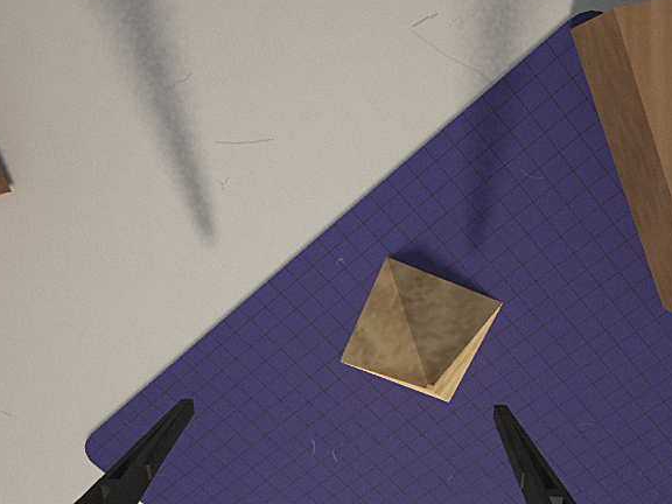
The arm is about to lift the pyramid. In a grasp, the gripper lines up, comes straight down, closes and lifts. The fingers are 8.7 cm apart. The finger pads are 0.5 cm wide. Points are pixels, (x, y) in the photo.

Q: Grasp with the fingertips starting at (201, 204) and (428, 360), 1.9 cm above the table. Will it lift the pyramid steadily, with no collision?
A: No
